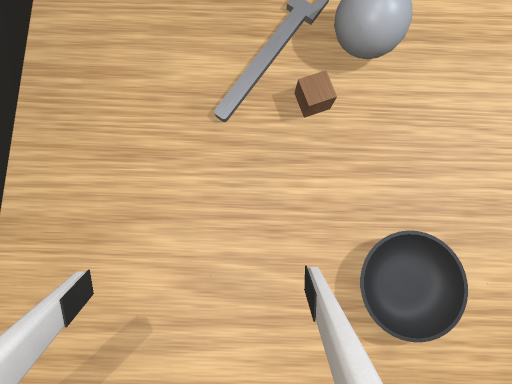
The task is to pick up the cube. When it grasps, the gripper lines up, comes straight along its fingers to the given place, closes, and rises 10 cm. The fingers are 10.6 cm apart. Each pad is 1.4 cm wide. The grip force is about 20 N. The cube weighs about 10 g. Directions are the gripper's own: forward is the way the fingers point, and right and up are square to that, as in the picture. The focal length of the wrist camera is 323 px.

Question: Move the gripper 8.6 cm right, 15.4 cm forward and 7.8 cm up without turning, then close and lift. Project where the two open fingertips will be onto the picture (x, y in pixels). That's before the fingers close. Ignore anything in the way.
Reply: (256, 109) and (374, 108)

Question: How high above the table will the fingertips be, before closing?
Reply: 1.1 cm

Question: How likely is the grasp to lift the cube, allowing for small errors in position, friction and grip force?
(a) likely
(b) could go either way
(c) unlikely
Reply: a
